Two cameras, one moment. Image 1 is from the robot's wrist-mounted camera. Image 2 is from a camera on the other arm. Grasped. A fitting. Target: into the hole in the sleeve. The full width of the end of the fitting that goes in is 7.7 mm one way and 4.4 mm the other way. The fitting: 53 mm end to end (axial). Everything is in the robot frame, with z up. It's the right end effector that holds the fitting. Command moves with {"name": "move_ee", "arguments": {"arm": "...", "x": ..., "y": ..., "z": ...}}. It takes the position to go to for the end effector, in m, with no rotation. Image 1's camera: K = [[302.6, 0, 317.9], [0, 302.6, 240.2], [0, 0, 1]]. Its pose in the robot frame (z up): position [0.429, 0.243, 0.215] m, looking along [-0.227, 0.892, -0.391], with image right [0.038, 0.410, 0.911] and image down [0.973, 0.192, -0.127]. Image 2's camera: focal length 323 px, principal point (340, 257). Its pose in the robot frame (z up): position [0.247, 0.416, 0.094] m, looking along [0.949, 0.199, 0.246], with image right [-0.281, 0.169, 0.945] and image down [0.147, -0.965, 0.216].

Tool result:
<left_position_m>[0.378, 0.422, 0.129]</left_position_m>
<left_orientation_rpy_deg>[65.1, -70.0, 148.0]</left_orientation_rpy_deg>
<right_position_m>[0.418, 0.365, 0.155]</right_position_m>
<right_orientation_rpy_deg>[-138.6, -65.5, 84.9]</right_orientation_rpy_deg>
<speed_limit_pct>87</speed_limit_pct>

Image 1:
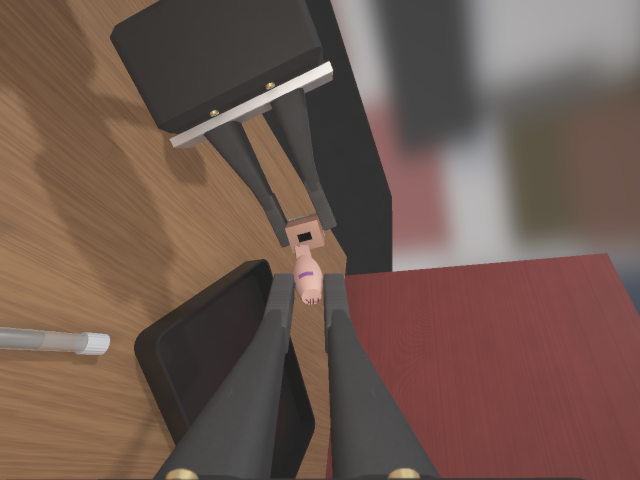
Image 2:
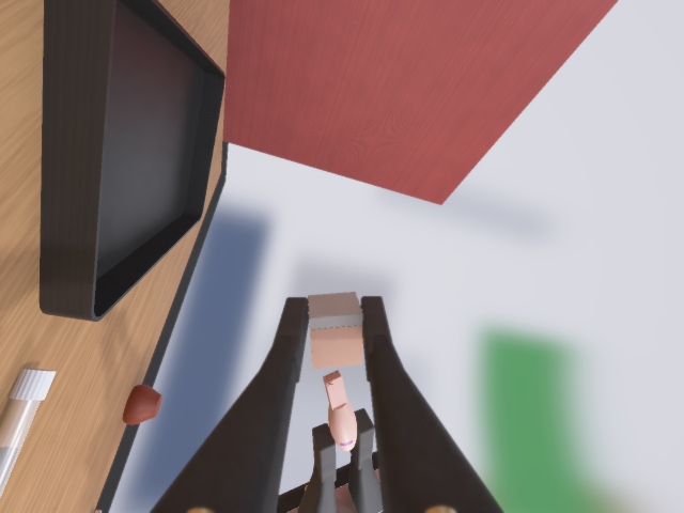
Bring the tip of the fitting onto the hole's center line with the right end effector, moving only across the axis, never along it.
{"name": "move_ee", "arguments": {"arm": "right", "x": 0.416, "y": 0.364, "z": 0.156}}
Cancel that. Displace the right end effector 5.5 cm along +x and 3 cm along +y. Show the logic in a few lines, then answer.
Now at [0.418, 0.365, 0.155]
Move by [0.055, 0.030, 0.000]
x: 0.418 + 0.055 = 0.473
y: 0.365 + 0.030 = 0.395
z: 0.155 + 0.000 = 0.155
So: {"name": "move_ee", "arguments": {"arm": "right", "x": 0.473, "y": 0.395, "z": 0.155}}
